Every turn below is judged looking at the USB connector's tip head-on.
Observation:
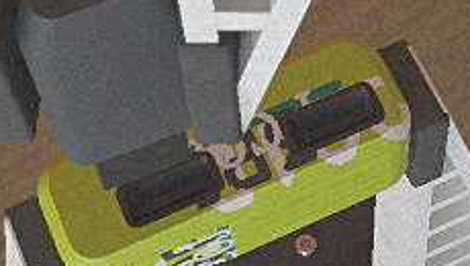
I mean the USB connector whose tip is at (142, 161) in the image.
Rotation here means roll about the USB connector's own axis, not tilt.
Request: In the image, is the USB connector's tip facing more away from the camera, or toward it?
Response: Away
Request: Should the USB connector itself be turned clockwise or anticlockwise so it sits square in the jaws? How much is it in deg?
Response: 23.7° anticlockwise
